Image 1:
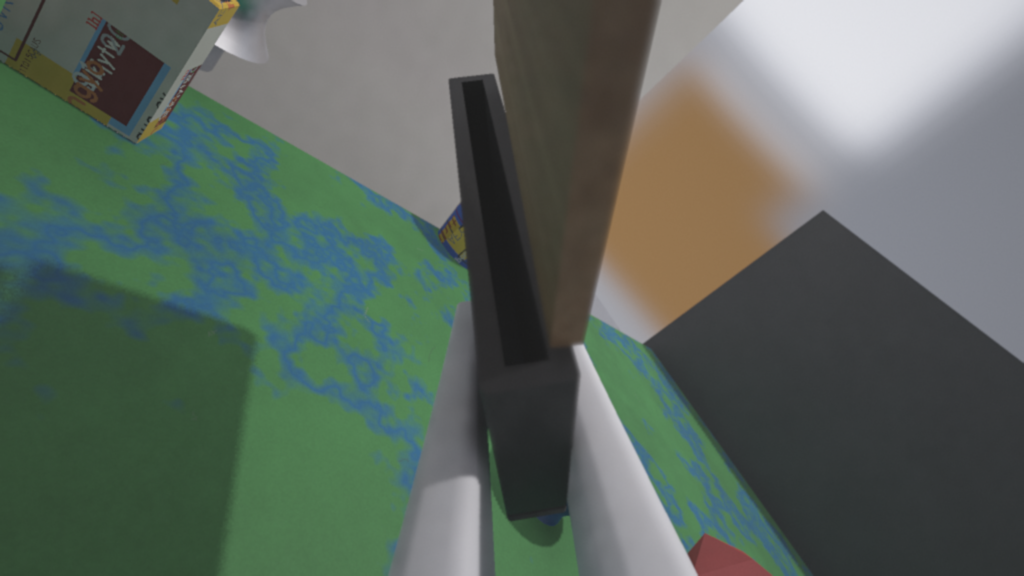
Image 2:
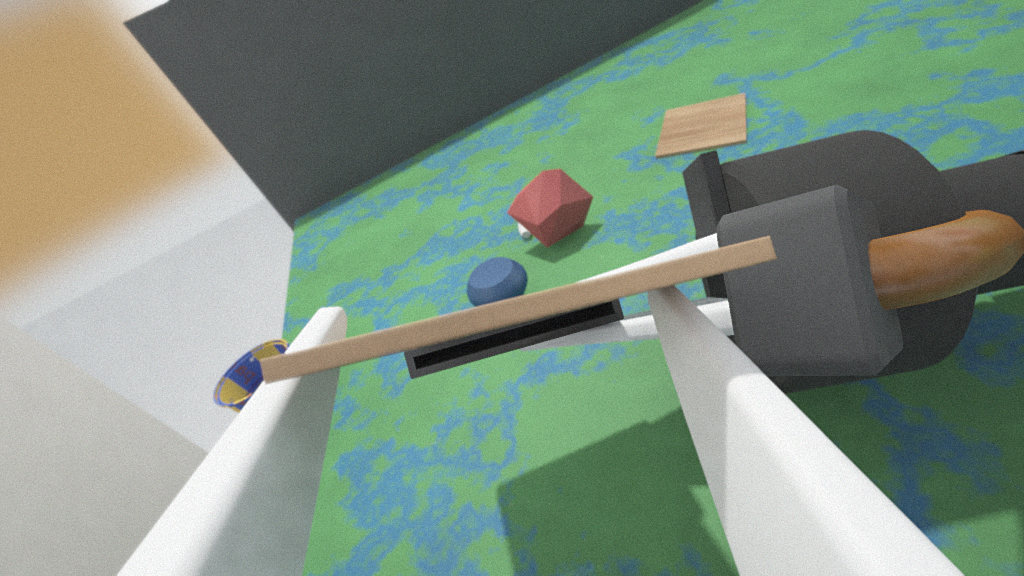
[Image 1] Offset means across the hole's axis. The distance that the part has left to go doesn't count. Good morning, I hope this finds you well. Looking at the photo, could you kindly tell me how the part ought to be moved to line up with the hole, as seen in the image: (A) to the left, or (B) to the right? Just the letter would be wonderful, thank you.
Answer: A
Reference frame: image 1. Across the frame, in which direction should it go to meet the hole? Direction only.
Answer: left
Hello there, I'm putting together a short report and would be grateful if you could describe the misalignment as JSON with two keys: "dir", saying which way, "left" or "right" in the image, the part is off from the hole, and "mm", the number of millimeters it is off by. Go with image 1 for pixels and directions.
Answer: {"dir": "right", "mm": 5.0}
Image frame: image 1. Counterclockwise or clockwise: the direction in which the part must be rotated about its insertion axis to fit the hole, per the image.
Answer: counterclockwise
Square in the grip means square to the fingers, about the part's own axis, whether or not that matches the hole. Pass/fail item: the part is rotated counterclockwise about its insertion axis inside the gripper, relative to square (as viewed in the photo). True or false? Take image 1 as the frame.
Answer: True
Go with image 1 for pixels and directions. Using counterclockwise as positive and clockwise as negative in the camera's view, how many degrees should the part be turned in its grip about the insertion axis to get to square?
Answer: -9°
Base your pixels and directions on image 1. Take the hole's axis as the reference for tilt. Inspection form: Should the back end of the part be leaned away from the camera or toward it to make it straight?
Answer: The back end should be leaned 3° away from the camera.
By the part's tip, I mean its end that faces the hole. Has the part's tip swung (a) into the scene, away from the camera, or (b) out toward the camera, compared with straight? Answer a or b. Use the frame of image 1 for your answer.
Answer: a
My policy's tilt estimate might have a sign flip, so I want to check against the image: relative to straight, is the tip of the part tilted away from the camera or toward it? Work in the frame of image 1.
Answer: The tip is tilted away from the camera.
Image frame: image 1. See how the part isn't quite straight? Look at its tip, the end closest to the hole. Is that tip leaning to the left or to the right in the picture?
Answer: Left
